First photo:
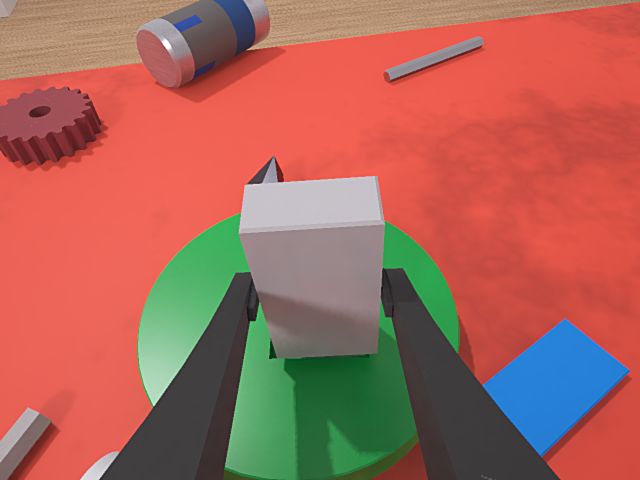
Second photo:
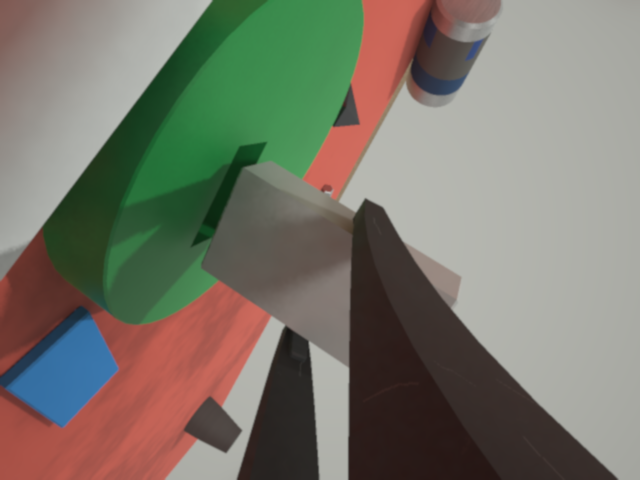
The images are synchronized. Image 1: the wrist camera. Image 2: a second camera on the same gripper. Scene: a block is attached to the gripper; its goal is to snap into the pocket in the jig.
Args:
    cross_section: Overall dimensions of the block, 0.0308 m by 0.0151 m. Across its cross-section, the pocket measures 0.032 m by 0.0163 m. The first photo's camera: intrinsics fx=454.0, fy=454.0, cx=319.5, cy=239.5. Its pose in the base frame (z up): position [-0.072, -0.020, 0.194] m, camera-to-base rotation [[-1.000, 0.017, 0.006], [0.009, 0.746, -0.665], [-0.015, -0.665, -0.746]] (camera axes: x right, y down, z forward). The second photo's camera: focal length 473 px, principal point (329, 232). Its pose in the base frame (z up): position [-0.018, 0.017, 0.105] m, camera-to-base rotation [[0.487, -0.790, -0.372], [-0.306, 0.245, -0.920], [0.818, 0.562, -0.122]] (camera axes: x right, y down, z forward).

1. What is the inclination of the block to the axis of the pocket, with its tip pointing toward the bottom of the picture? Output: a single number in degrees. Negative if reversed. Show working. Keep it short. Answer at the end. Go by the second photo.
Tip at (234, 212)
30 mm back along its center line: (327, 272)
If it were straight, that would be at (325, 276)
The difference has a component of 4.7 px toward the top of the picture
At about 3.86 px/mm, that's 4.7 / 3.86 = 1.2 mm
Its back end leans asin(1.2 / 30) = 2° that way, so its tip points toward the bottom of the picture
Answer: 2
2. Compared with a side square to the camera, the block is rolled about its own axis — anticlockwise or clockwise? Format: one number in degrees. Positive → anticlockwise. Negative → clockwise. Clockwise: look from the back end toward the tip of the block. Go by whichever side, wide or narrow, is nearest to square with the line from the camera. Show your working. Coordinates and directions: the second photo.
Across its tip, its midline runs from (215, 256) to (254, 164)
Square to the camera, that would run from (203, 258) to (264, 167)
So it's rolled about 27° anticlockwise
Answer: 27
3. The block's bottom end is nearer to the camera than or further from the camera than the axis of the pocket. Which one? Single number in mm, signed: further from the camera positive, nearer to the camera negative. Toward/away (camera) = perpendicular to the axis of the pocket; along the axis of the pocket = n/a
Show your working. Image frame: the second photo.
The second photo: tip at (234, 212), pocket at (229, 194)
The first photo: tip at (326, 335), pocket at (318, 335)
Let g be the gap along the axis, d the offset away from the second photo's camera, and s the offset downward in the second photo
s ≈ 3.3 mm
In the second photo it looks 3.8 mm out along the axis: 0.94 g + 0.33 d = 3.8
In the first photo it looks -0.1 mm out along the axis: 0.5 g + 0.77 d - 0.4 s = -0.1
Solving: g = 4.5 mm, d = -1.3 mm
Answer: -1.3
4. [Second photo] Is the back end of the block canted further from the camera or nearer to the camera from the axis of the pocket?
nearer
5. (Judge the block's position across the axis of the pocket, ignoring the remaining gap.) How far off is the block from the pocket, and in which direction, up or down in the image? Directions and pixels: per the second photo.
3.3 mm down
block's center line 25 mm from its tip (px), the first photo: (321, 291)
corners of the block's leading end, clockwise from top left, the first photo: (281, 319), (370, 314), (374, 352), (279, 357)
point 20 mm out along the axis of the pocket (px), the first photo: (317, 301)
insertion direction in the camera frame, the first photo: [0.02, 0.67, 0.75]
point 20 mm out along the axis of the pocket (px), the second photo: (288, 235)
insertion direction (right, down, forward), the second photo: [-0.82, -0.56, 0.12]
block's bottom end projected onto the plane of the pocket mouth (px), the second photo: (220, 203)
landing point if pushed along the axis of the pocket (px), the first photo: (326, 342)
